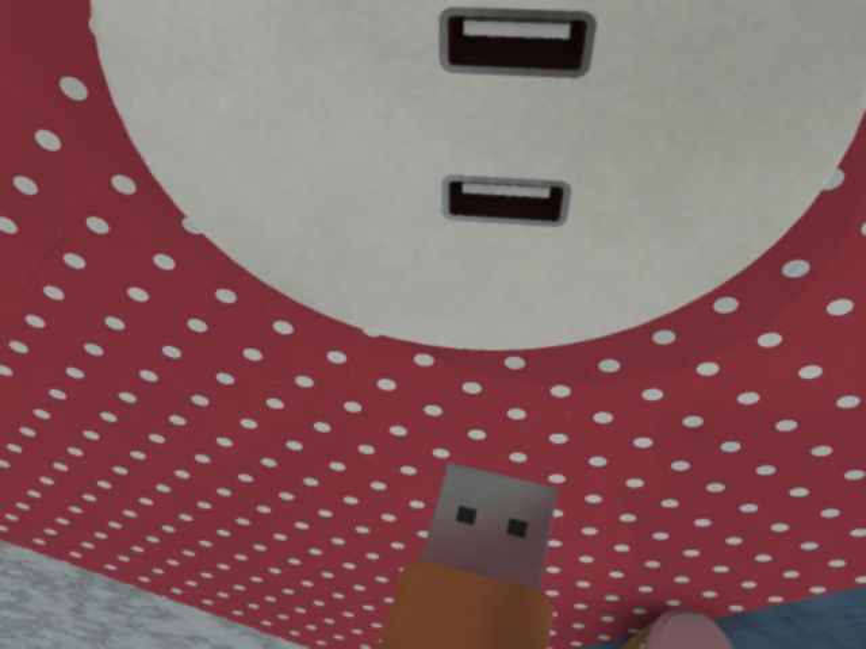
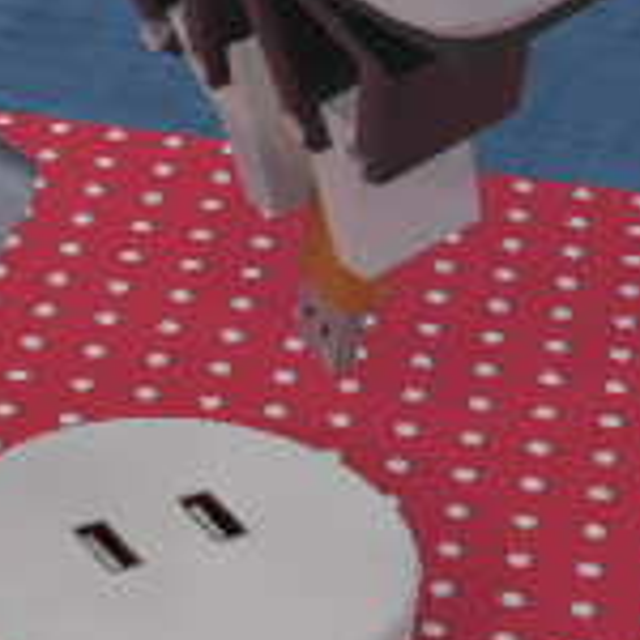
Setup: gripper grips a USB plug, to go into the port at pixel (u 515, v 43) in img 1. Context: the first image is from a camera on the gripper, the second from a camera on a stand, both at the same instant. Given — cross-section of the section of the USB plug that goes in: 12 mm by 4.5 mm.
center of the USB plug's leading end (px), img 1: (500, 483)
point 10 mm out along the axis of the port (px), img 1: (509, 106)
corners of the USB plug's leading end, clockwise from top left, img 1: (448, 460), (558, 486), (552, 505), (447, 480)
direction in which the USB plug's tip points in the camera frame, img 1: [0.26, -0.74, 0.62]
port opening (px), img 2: (107, 546)
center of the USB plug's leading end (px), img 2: (324, 347)
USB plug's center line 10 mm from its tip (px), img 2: (335, 295)
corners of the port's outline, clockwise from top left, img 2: (74, 529), (102, 521), (141, 563), (113, 571)
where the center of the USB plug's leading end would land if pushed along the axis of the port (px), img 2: (309, 480)
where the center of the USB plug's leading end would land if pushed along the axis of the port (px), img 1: (512, 314)
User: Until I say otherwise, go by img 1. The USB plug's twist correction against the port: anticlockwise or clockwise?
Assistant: The twist correction is anticlockwise.
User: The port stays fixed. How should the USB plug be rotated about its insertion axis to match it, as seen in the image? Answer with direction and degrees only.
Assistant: counterclockwise 2 degrees
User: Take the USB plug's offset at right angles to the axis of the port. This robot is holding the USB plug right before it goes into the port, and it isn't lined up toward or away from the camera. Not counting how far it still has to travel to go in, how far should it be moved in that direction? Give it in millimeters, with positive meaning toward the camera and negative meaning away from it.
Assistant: +38.1 mm
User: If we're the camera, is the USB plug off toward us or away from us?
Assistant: away from us
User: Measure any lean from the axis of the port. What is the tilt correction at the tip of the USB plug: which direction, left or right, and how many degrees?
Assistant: Left, 8°
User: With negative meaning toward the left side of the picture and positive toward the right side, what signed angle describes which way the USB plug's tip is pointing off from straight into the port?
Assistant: +8°
